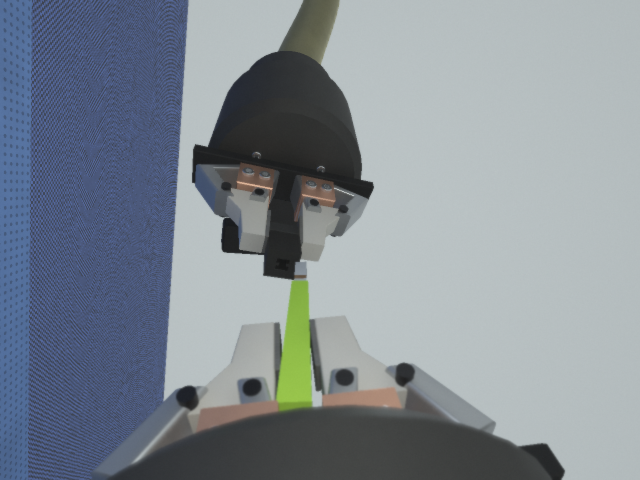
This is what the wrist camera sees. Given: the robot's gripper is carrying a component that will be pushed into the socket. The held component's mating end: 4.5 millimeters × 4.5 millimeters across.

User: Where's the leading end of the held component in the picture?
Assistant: [301, 266]
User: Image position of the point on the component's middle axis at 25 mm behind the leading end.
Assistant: [299, 305]
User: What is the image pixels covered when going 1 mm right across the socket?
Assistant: 2.5
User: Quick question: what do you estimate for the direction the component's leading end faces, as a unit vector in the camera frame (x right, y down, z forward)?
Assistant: [-0.02, -0.48, 0.88]
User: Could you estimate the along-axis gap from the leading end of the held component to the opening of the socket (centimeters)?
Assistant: 0.2
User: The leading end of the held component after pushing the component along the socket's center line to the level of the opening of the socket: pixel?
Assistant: [301, 264]
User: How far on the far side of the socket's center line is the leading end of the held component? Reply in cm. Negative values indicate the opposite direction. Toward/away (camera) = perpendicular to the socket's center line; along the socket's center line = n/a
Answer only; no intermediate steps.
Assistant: 0.0
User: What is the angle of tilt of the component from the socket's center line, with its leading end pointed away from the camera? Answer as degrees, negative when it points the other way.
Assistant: 1.6
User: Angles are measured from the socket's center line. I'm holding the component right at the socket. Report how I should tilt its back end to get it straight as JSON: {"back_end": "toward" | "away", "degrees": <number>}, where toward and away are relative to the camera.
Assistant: {"back_end": "away", "degrees": 1.6}
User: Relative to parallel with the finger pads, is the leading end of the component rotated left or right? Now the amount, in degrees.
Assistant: 5.1 degrees right
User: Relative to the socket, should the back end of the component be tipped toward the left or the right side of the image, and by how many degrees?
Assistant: Toward the right side, 5.1 degrees
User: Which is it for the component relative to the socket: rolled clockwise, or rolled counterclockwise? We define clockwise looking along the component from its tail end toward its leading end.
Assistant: counterclockwise
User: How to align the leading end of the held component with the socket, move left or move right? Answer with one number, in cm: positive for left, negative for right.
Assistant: 0.8
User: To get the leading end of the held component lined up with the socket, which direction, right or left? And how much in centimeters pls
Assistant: 0.8 cm left
